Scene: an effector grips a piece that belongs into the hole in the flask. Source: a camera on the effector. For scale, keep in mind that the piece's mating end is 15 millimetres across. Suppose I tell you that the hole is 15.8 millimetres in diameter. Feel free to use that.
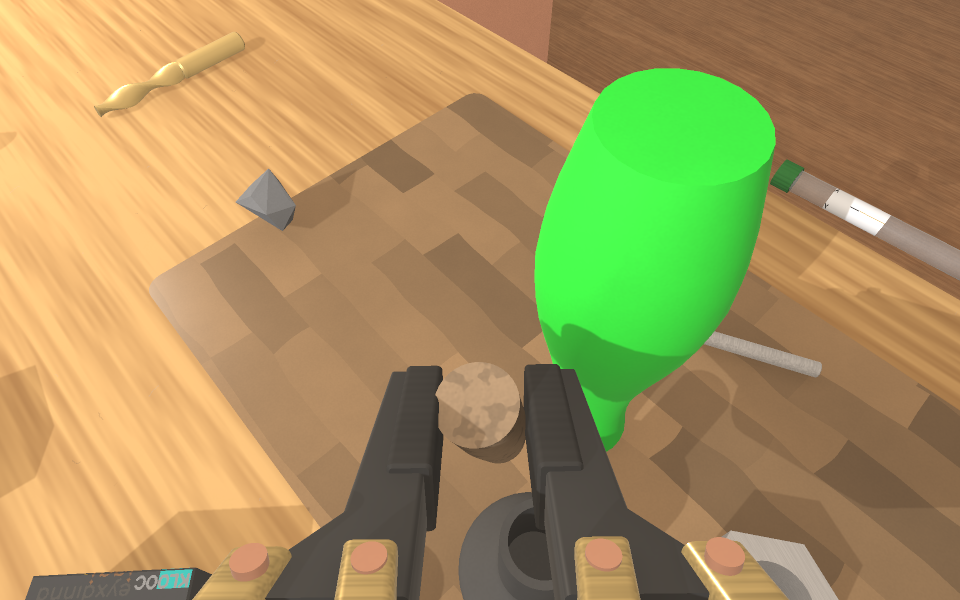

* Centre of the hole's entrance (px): (542,542)
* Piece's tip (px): (498,435)
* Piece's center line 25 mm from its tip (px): (476,404)
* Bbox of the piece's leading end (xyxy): [471, 408, 525, 463]
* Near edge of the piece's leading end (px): (494,463)
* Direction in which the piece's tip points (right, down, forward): [0.19, 0.43, 0.88]

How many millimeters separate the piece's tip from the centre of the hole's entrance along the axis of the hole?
Can't tell exactly when looking along the axis: roughly 8 to 24 mm. A side view would help.
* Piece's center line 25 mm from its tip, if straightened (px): (500,385)
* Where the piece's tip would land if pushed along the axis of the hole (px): (497,461)

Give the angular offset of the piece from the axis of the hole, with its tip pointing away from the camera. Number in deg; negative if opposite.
10

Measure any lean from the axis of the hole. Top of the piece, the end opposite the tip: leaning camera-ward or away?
Camera-ward

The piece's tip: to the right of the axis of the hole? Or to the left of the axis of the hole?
Left

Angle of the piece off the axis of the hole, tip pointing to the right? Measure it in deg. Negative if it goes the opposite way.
8

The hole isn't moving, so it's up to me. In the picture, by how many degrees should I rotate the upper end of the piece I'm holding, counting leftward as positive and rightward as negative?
-8°

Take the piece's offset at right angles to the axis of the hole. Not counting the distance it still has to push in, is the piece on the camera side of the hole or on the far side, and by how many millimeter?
On the far side, 16 mm.

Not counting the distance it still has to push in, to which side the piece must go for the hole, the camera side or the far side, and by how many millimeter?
To the camera side, 16 mm.
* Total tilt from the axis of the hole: 13°
